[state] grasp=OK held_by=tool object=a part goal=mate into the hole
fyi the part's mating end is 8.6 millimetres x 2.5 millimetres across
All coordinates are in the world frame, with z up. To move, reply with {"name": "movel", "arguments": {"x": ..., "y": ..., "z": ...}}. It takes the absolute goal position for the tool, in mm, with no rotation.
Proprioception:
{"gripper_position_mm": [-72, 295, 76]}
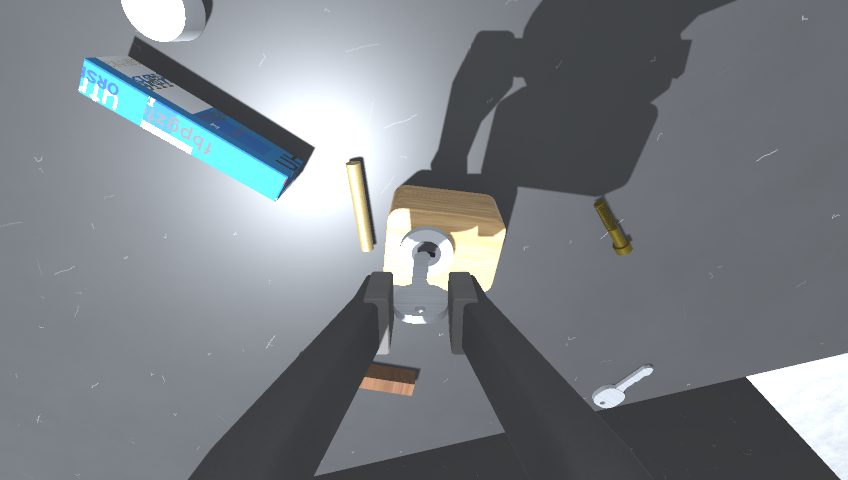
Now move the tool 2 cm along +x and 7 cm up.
{"name": "movel", "arguments": {"x": -52, "y": 295, "z": 146}}
